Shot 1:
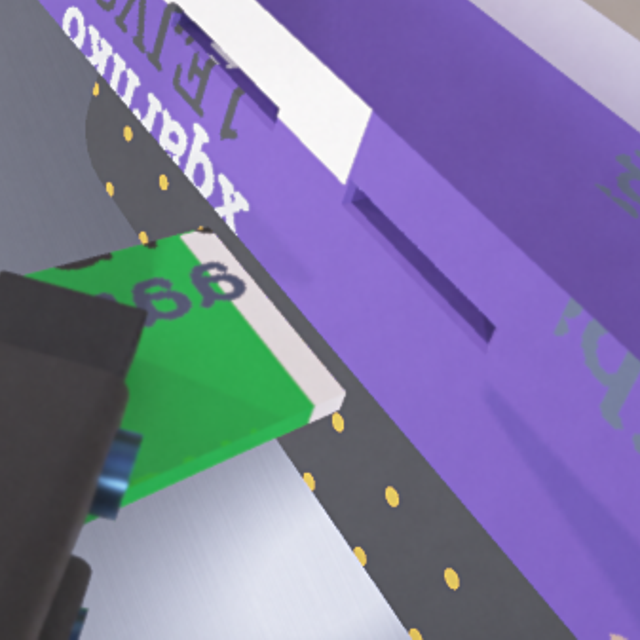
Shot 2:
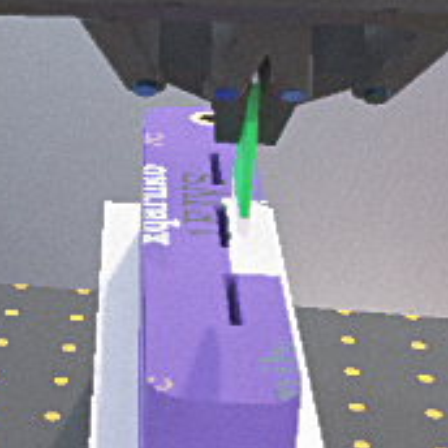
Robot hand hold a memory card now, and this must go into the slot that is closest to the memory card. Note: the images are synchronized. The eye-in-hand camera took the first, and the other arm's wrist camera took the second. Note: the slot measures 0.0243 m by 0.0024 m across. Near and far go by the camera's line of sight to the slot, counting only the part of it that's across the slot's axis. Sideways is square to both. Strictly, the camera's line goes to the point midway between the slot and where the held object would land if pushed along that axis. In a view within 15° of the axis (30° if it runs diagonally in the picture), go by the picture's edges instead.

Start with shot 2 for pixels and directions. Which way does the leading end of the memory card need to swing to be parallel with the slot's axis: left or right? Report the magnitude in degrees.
0°
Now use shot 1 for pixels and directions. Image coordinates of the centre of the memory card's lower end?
(271, 311)
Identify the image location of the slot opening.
(414, 262)
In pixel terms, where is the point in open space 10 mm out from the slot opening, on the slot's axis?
(346, 286)
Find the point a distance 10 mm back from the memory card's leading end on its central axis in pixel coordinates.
(182, 342)
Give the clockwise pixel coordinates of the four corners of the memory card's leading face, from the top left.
(210, 226), (347, 392), (340, 408), (205, 242)
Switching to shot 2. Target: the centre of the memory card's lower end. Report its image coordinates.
(239, 213)
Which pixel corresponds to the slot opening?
(233, 298)
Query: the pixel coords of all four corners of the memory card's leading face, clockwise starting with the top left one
(231, 191), (241, 192), (248, 235), (238, 235)
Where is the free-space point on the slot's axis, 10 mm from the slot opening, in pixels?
(236, 255)
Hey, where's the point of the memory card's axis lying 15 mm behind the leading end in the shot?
(244, 145)
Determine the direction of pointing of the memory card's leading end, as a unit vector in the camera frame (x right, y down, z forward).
[0.00, 0.93, 0.36]
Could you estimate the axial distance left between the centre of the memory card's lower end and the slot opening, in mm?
20
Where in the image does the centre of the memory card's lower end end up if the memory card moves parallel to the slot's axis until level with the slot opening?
(233, 298)
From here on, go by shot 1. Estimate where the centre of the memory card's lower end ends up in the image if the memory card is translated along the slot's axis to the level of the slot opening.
(414, 262)
